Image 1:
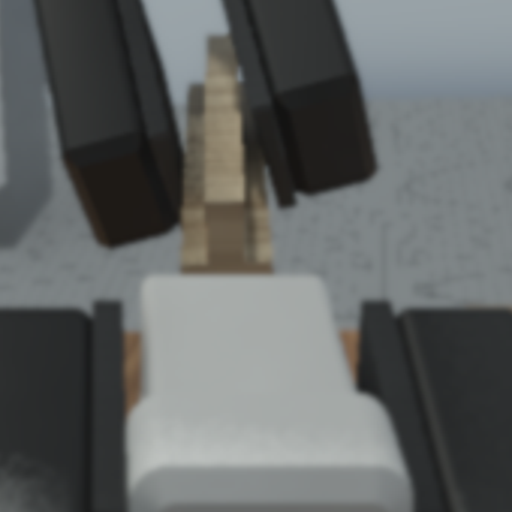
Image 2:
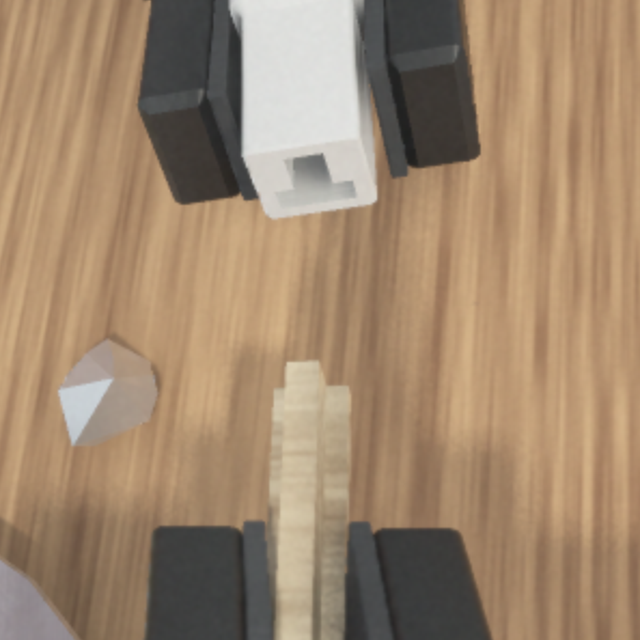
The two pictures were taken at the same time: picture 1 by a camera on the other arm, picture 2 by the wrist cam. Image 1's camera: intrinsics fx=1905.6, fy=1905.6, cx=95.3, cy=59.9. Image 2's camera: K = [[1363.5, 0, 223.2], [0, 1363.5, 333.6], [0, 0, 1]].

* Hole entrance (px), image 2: [311, 180]
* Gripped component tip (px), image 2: [308, 378]
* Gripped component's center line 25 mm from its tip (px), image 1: [224, 155]
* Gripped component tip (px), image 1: [226, 244]
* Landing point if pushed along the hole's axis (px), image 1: [248, 370]
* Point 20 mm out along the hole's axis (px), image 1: [215, 260]
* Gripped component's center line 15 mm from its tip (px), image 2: [304, 503]
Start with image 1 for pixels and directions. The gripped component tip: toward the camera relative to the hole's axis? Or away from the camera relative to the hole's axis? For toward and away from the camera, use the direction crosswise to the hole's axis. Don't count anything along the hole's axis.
Away
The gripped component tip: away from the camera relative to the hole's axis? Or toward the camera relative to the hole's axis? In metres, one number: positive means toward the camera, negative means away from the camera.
-0.0013
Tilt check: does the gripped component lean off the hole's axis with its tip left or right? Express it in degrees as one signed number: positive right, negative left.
-3.3
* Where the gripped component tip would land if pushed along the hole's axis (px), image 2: [302, 187]
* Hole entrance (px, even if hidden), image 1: [231, 357]
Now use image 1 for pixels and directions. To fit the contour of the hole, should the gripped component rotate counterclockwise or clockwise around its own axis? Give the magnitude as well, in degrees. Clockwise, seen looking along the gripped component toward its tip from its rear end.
3.1° counterclockwise
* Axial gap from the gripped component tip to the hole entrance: 0.0265 m
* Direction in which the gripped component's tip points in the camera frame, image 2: [0.06, -0.87, 0.50]
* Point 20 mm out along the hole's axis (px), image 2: [316, 322]
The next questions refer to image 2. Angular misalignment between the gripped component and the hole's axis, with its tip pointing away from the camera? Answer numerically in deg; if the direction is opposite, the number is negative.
-0.6
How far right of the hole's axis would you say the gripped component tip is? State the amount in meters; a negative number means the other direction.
-0.0011
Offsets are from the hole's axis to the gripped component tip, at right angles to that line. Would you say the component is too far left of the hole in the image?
Yes
